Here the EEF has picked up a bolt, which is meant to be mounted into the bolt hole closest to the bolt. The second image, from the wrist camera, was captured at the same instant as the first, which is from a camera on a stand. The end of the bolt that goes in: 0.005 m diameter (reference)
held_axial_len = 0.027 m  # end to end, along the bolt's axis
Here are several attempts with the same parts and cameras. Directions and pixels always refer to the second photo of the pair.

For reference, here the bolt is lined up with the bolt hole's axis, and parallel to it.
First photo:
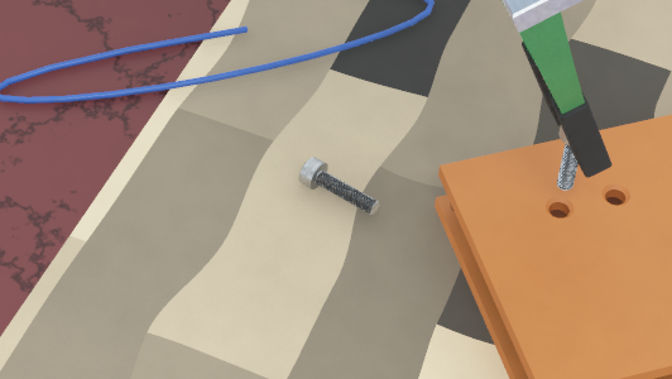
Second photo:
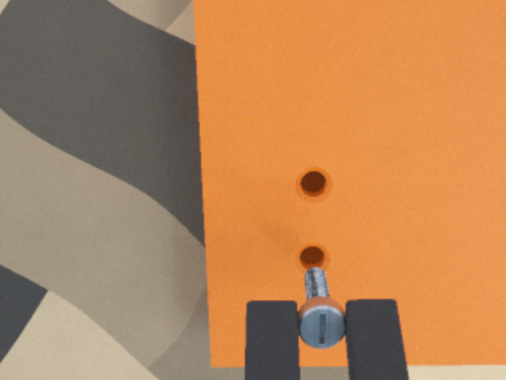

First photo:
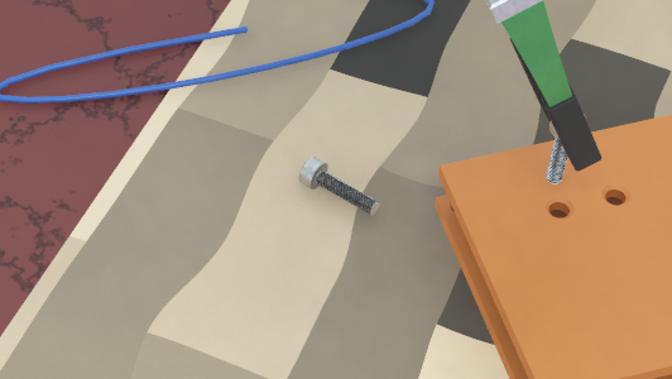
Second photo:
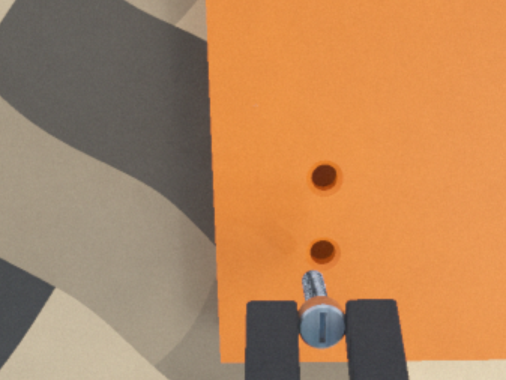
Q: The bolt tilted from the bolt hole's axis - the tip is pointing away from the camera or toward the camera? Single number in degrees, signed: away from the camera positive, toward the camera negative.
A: +1
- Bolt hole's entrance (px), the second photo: (323, 253)
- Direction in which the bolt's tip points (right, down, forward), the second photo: [-0.03, -0.41, 0.91]

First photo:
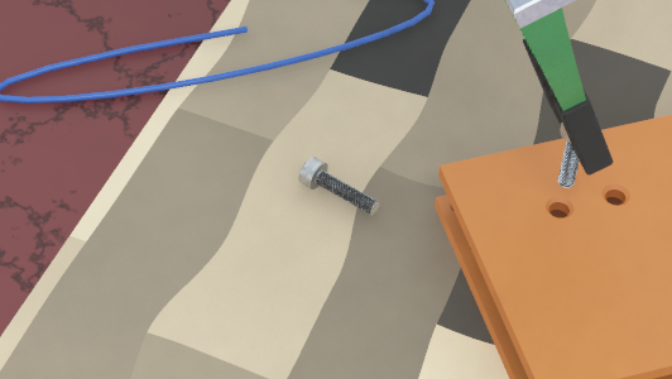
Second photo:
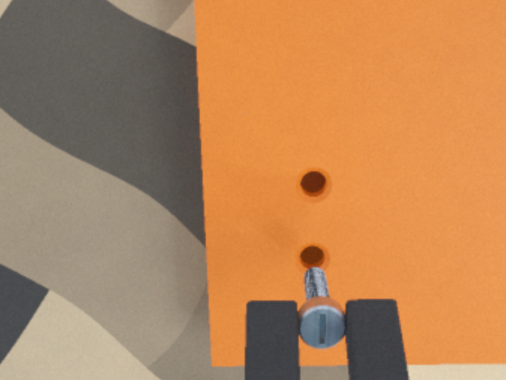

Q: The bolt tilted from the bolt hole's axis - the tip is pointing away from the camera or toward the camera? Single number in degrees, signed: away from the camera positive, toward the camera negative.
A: 0
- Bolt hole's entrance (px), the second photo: (312, 259)
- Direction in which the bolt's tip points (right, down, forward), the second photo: [-0.01, -0.44, 0.90]

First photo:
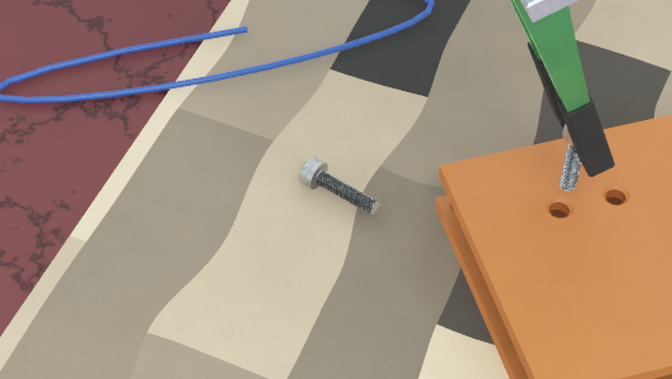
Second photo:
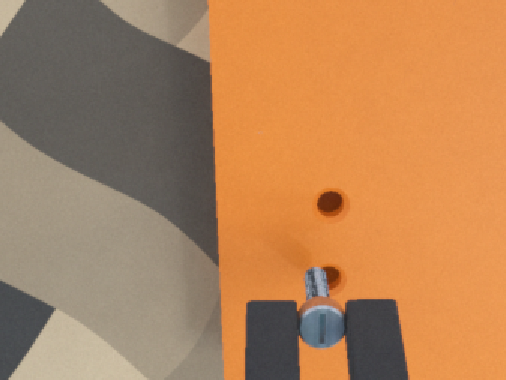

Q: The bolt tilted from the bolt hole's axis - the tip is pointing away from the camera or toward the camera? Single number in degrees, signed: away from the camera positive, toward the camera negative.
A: +1
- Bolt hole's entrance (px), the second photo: (328, 280)
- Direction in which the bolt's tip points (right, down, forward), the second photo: [0.00, -0.44, 0.90]
